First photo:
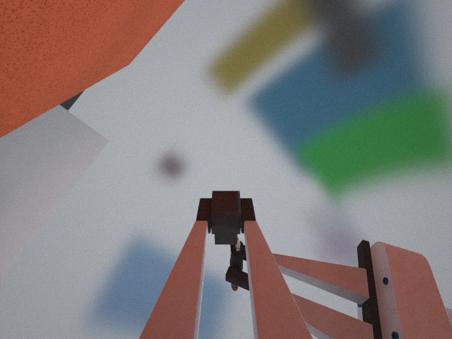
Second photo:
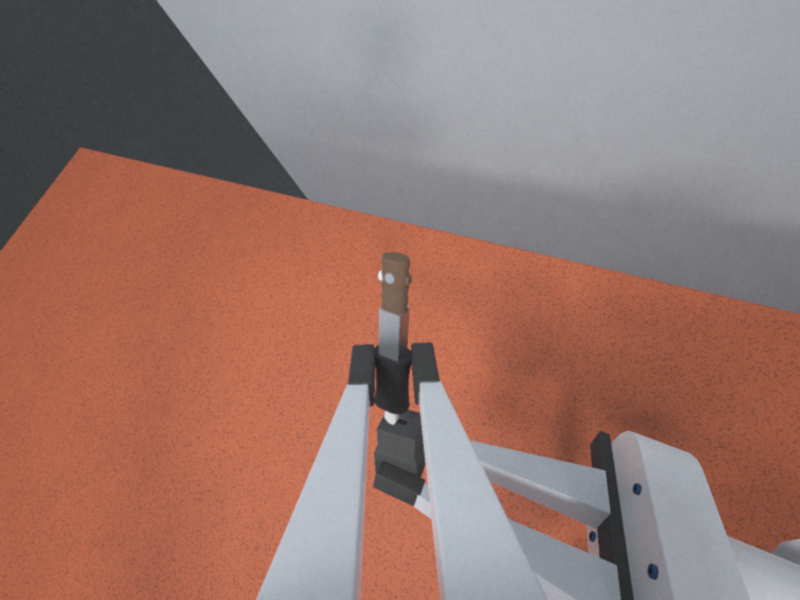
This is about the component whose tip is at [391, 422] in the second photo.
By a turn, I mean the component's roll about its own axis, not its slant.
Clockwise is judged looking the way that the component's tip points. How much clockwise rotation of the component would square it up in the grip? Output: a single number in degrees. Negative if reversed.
-31

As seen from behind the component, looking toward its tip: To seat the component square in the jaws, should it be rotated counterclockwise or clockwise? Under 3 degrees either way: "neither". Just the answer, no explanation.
counterclockwise
